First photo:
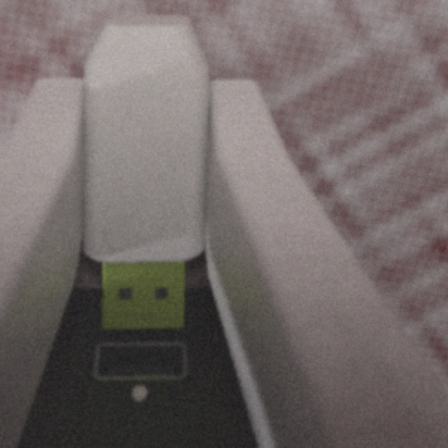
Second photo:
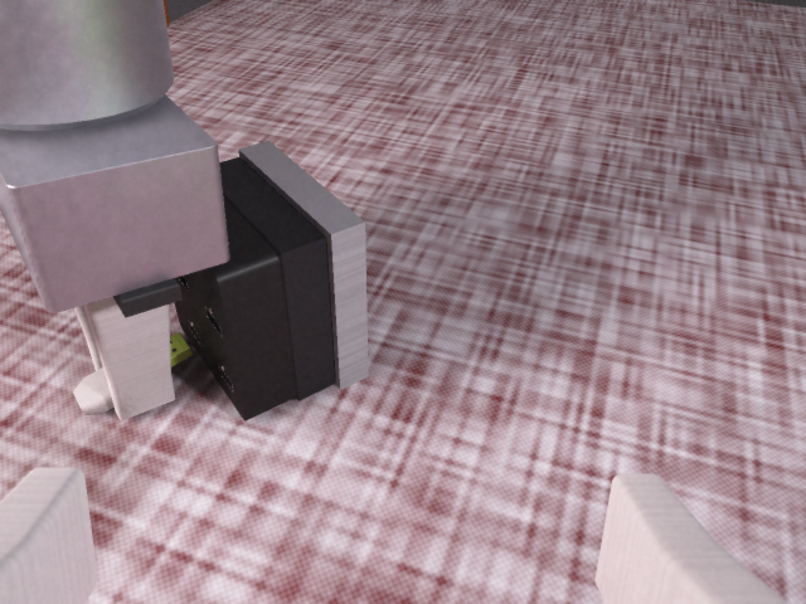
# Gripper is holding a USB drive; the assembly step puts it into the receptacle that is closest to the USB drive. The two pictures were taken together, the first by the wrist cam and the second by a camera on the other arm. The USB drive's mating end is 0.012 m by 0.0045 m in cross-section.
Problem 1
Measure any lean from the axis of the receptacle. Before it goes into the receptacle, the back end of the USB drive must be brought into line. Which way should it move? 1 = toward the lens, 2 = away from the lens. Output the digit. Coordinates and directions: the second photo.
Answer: 1
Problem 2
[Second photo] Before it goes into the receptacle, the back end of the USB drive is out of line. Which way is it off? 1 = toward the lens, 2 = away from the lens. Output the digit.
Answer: 2
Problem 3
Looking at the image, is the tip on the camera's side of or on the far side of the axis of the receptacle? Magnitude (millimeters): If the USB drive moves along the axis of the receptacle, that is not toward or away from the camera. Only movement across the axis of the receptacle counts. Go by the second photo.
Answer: far side, 2.3 mm
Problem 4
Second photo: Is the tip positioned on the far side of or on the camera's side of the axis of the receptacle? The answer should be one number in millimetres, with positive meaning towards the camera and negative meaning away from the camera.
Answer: -2.3
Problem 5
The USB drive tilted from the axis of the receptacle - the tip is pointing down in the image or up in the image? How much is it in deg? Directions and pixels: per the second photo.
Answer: up, 8 deg
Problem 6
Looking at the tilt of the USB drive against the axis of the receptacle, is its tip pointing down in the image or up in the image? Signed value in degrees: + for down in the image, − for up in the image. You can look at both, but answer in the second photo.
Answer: -8
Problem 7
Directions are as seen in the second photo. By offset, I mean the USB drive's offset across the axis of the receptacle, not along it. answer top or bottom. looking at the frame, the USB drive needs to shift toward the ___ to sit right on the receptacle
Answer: top
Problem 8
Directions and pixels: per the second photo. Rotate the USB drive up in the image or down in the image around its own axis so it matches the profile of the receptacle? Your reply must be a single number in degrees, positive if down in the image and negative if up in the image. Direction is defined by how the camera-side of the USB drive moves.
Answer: 1
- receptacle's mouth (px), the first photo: [141, 360]
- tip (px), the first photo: [143, 319]
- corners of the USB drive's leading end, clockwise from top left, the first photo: [104, 309], [182, 308], [183, 328], [102, 330]
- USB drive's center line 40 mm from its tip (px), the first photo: [147, 61]
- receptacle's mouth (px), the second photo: [195, 333]
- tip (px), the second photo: [186, 342]
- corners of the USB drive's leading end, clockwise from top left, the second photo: [179, 331], [190, 347], [194, 354], [182, 338]
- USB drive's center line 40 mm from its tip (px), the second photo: [94, 394]
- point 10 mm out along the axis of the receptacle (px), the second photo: [171, 342]
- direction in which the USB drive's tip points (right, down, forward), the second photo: [0.80, -0.49, 0.34]
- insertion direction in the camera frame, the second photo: [0.82, -0.36, 0.45]
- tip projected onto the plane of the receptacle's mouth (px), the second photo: [196, 339]
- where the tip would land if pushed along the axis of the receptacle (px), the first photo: [142, 341]
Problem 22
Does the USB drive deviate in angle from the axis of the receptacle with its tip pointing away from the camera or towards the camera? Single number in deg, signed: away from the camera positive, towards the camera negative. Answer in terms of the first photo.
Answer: -10
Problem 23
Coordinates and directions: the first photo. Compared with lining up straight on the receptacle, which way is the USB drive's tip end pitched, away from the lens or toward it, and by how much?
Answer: Toward the lens, 10°
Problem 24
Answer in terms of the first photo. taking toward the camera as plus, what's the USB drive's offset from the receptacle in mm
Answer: -3.2 mm
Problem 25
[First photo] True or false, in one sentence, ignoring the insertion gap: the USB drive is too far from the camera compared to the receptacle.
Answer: True, it is too far from the camera.
